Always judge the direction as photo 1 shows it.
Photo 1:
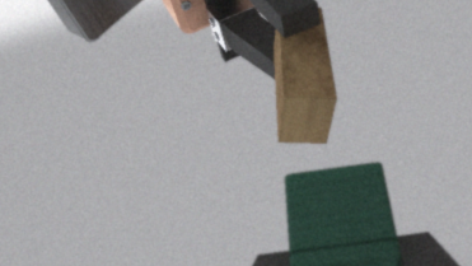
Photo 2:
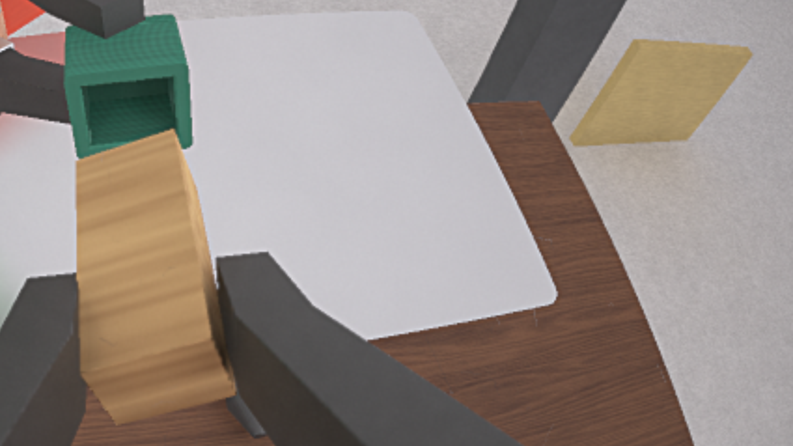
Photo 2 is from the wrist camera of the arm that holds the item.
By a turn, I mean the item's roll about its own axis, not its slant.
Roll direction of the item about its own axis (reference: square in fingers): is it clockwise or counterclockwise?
clockwise

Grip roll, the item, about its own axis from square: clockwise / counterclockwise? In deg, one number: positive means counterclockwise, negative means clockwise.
-14
